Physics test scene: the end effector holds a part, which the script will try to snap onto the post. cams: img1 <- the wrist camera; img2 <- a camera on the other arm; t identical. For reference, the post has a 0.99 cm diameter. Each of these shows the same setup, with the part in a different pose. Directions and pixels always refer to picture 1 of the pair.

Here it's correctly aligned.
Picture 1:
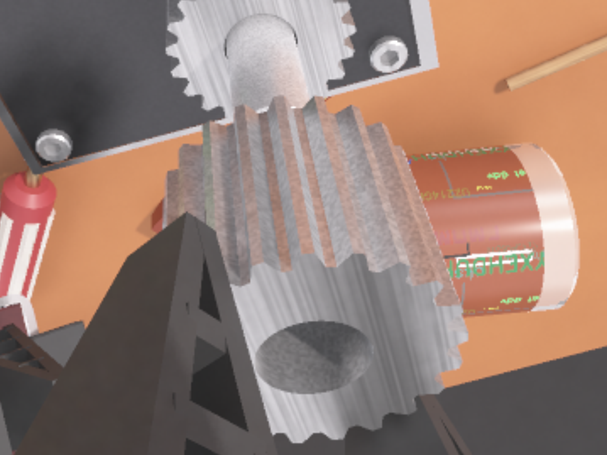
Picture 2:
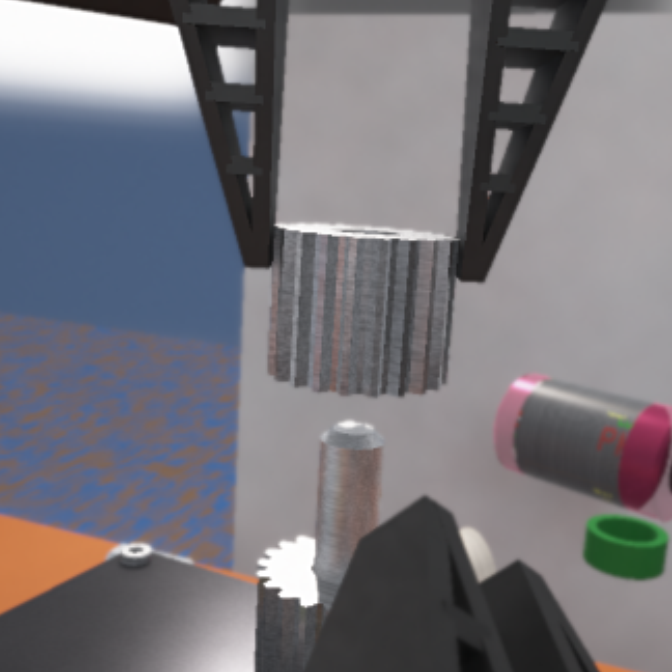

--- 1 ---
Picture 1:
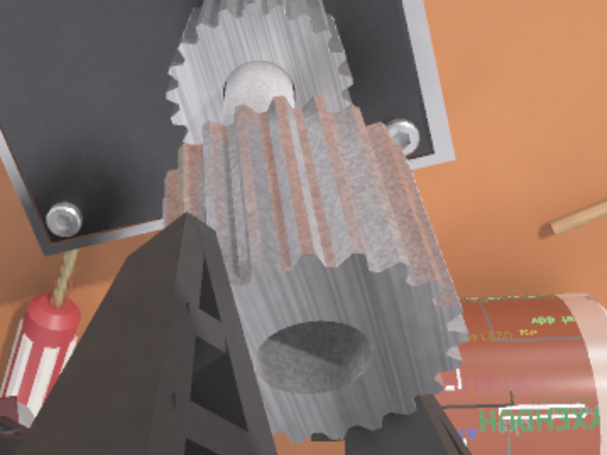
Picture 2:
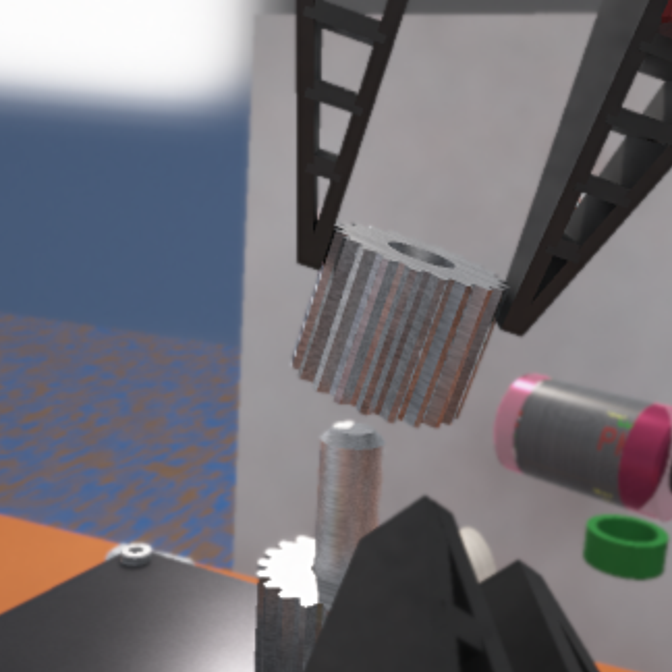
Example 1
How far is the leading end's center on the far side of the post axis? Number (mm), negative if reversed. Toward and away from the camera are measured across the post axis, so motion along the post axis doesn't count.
1.0
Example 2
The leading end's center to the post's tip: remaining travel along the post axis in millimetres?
6.5 mm

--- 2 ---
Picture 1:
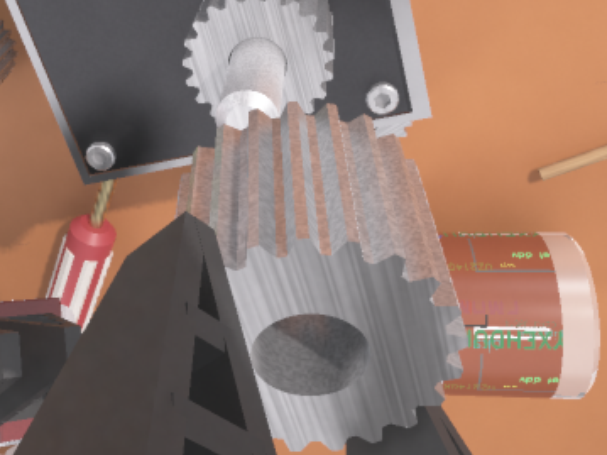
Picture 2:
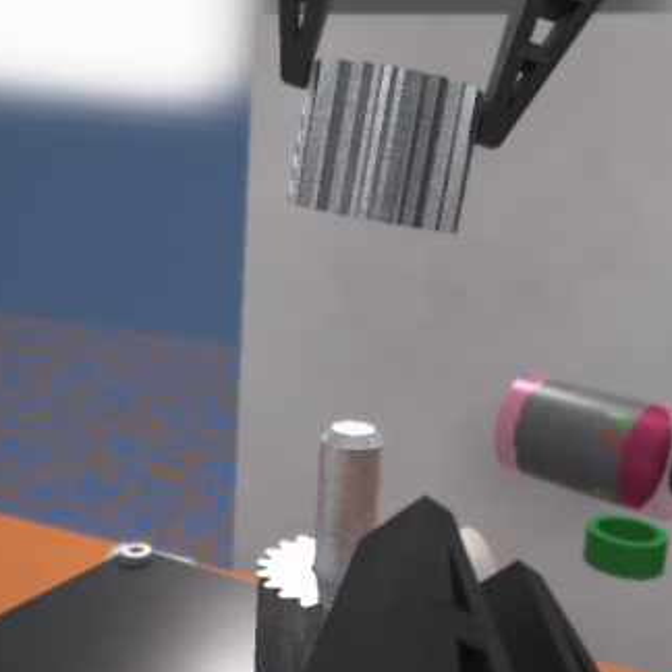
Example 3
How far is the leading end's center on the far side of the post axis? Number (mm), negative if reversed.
-7.4
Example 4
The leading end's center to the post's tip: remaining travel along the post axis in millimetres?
31.5 mm

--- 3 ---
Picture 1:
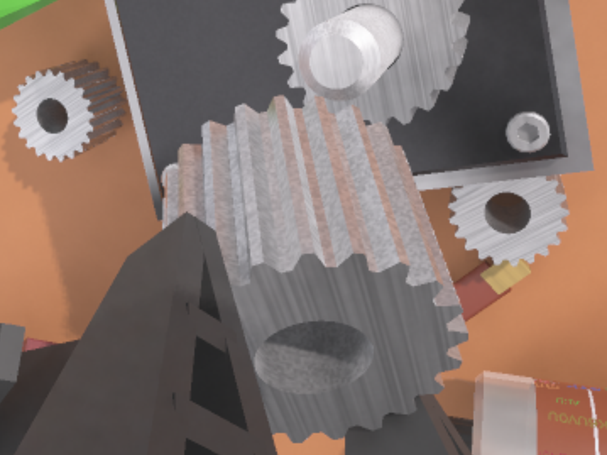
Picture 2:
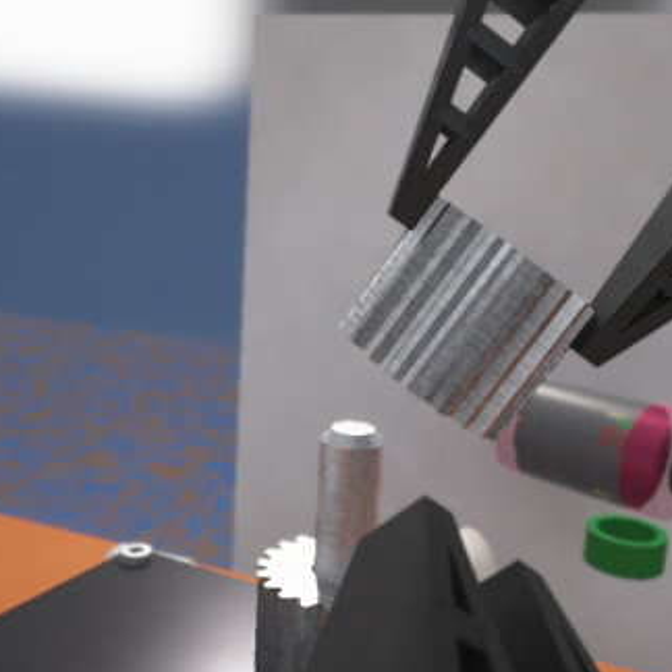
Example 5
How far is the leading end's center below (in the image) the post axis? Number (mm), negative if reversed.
13.4
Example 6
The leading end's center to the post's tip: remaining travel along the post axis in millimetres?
10.8 mm

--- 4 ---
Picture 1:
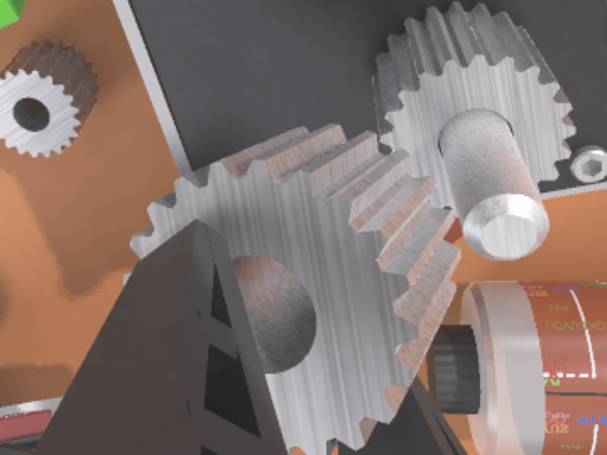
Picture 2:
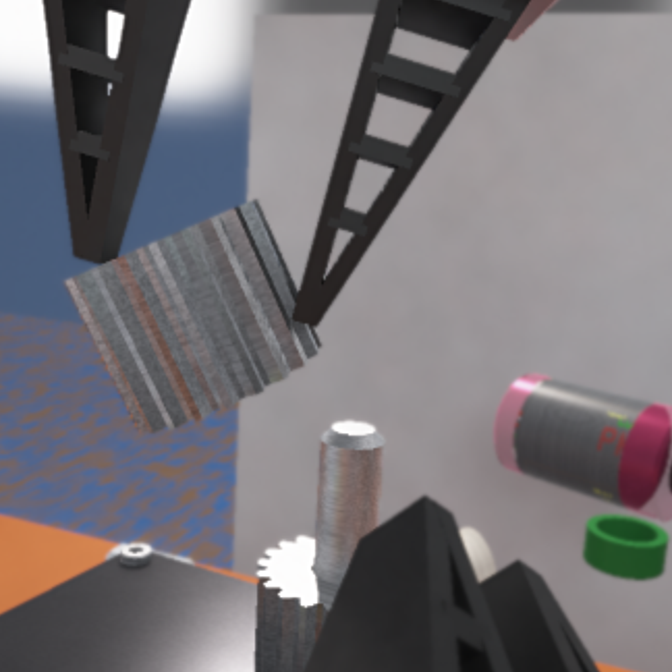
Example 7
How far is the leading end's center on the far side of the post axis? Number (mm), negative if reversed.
-8.9
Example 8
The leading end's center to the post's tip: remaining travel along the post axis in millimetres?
8.7 mm
